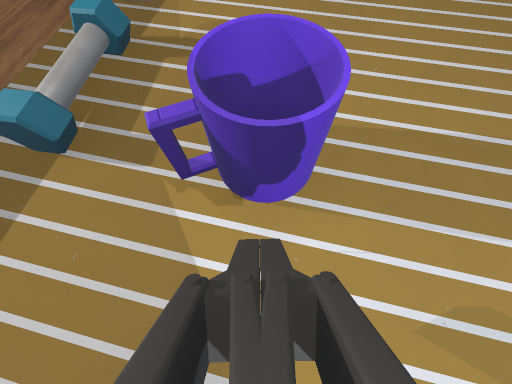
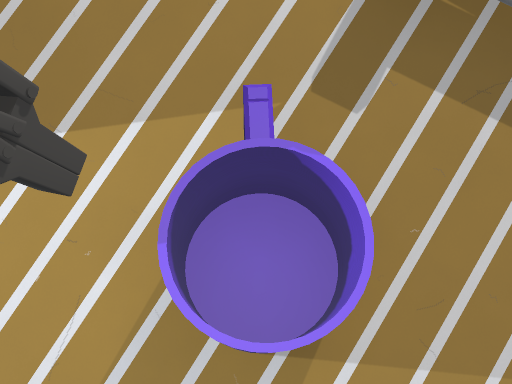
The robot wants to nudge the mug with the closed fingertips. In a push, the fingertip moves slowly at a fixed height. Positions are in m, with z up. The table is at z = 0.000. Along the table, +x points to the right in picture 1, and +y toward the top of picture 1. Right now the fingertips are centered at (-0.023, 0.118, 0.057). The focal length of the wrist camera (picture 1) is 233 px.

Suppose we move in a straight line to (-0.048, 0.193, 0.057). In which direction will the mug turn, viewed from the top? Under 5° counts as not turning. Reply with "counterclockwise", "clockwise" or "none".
clockwise

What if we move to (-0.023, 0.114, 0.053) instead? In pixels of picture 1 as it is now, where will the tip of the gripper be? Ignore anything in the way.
(259, 273)

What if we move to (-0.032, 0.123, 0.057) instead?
(241, 253)

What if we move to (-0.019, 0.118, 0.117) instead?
(276, 228)

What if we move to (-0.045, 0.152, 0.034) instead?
(223, 211)

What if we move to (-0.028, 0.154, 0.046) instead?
(249, 202)

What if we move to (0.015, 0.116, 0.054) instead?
(339, 268)
